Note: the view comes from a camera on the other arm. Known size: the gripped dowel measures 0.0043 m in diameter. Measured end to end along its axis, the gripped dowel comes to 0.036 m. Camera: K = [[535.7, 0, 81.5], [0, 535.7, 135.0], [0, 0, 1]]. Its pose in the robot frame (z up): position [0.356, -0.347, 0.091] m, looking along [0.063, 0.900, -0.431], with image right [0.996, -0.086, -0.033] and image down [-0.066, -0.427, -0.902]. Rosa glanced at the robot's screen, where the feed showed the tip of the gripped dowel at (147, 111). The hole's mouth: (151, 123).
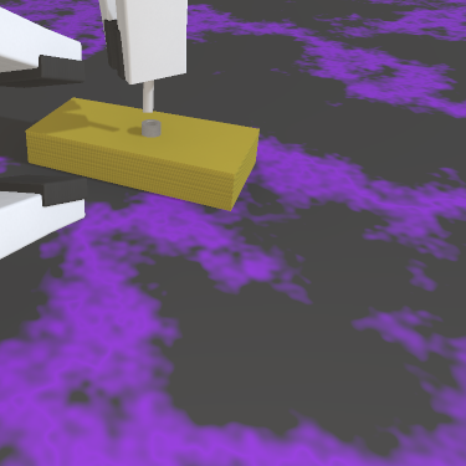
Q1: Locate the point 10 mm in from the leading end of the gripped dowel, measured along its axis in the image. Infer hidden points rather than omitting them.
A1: (148, 87)
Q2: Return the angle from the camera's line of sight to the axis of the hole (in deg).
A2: 66 deg
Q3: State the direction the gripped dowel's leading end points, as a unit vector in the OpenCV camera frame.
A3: [0.00, 0.98, 0.21]
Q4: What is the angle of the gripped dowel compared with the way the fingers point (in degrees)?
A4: 16 deg
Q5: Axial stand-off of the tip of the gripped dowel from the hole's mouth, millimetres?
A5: 5.9 mm
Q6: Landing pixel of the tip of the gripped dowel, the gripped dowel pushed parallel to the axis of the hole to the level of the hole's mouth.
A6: (147, 124)
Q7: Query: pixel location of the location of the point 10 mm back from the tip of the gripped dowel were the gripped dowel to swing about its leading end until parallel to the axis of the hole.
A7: (148, 88)
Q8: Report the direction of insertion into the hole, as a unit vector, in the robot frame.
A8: [0.00, 0.00, -1.00]
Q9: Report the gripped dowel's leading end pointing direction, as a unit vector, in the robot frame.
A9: [-0.06, -0.22, -0.97]
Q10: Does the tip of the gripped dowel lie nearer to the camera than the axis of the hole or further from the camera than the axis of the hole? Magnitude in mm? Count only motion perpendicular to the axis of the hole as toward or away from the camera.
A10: nearer, 1.8 mm
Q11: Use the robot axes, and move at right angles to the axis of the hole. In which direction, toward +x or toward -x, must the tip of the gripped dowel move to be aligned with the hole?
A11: +x
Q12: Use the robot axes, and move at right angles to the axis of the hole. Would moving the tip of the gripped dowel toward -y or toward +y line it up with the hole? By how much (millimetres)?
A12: +y, 1.5 mm
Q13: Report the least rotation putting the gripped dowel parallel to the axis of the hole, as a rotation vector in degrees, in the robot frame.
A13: [13, -3, 0]
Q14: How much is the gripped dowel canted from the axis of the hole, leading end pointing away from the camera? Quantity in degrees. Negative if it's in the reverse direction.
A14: -13
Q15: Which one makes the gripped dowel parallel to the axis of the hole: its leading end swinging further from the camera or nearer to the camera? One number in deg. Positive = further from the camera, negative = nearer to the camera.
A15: 13
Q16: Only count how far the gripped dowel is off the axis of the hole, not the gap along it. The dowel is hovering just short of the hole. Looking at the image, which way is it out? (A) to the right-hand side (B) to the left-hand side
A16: B
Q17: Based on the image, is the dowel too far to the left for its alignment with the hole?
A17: Yes
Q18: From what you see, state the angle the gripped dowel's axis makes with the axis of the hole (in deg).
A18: 13 deg
